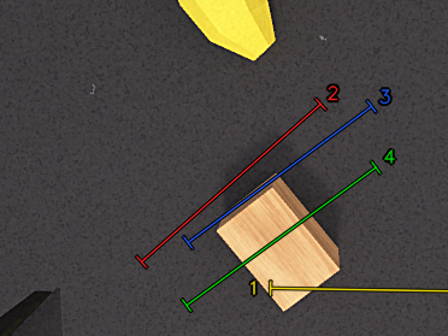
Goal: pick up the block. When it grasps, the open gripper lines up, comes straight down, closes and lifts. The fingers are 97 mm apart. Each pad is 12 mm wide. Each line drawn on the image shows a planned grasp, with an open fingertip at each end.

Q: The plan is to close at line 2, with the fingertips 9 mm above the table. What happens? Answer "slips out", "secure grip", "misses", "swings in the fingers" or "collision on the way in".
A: misses
